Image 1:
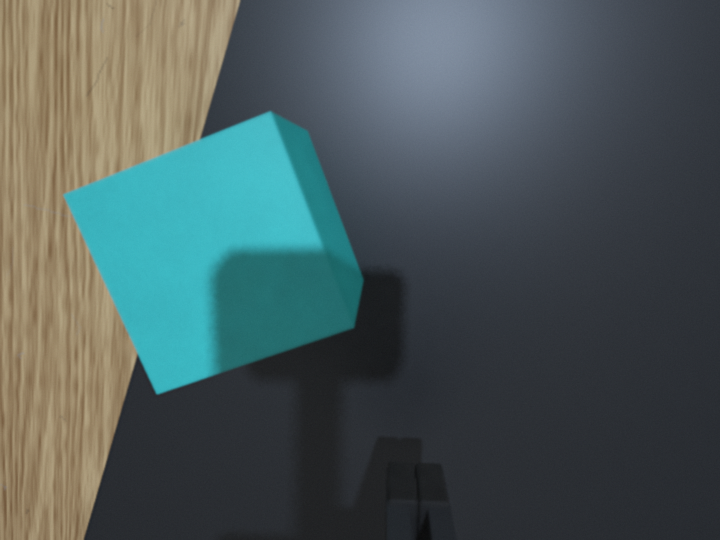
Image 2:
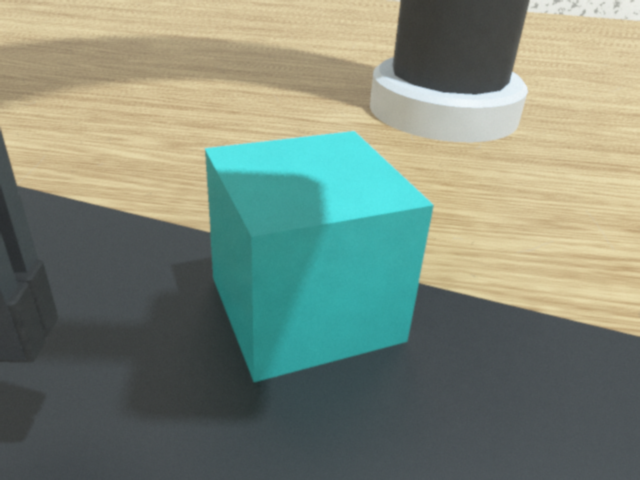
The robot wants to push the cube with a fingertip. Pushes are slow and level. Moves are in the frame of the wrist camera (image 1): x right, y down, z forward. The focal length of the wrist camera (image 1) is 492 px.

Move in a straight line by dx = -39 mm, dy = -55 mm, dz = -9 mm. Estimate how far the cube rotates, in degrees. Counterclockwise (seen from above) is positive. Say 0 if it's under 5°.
0

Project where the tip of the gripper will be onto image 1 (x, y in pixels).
[266, 299]
